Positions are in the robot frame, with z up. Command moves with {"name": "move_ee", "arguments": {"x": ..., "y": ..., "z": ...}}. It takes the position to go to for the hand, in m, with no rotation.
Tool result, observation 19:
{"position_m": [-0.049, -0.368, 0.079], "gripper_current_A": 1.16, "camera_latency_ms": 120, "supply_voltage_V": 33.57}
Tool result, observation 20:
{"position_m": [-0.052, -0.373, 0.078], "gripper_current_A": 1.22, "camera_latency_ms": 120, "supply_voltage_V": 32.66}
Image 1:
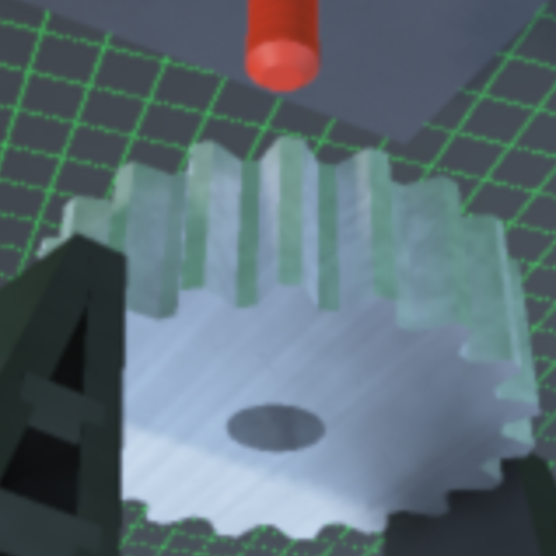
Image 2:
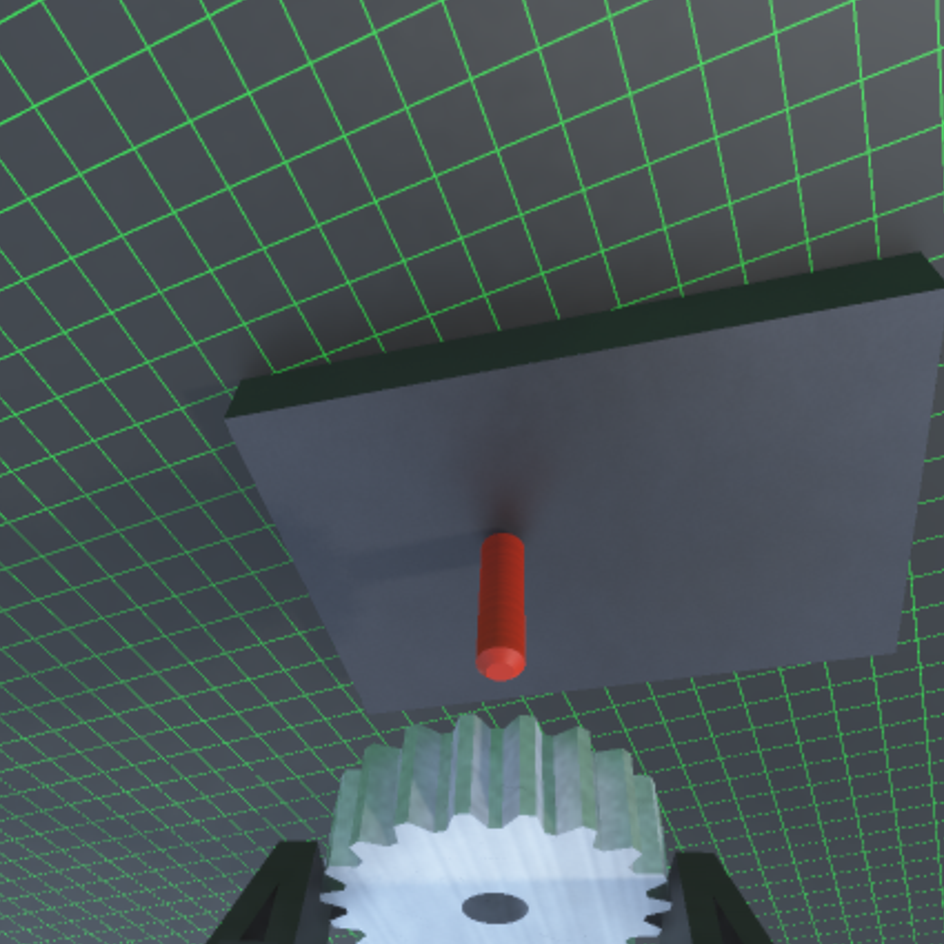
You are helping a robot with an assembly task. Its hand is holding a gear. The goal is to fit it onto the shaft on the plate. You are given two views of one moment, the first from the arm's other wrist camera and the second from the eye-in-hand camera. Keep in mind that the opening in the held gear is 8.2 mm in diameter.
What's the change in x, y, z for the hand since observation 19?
[-0.003, -0.005, -0.001]

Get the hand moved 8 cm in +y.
{"name": "move_ee", "arguments": {"x": -0.052, "y": -0.293, "z": 0.078}}

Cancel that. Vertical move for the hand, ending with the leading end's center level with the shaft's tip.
{"name": "move_ee", "arguments": {"x": -0.052, "y": -0.373, "z": 0.053}}
